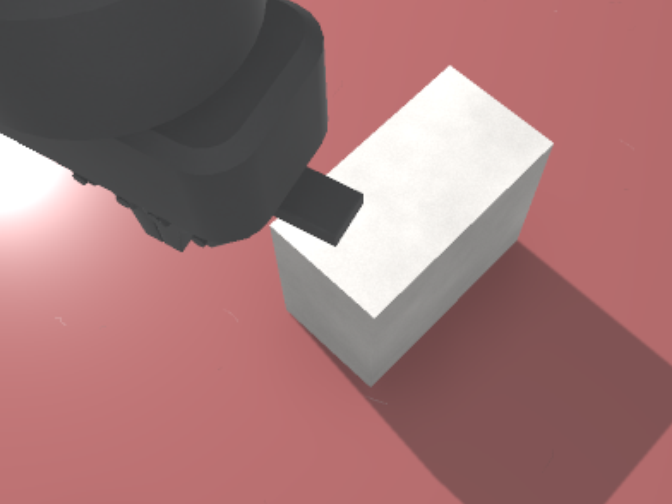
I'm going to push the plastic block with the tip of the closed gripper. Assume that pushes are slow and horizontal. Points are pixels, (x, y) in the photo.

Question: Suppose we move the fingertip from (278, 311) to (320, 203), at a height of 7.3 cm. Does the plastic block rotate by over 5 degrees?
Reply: Yes
